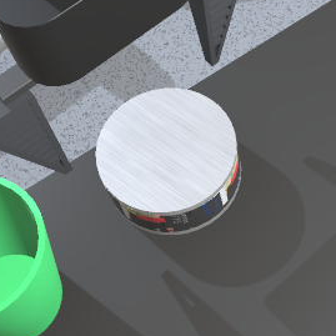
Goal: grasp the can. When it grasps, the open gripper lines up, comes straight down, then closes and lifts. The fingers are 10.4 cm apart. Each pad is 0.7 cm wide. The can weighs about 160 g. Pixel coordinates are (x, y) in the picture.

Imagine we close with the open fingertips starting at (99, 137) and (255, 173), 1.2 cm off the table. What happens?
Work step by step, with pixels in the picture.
Way in: clear.
The fingers overlap it by 2.3 cm from their tips.
Width at the pads: 8.4 cm
Once gripped, the pads press on it about 5° from head-on.
Weight: about 160 g
Center of mass: (170, 161), 0.7 cm horizontally from the middle of where it's gripped
The pads can hold that.
Answer: It's held firmly, and lifts cleanly.
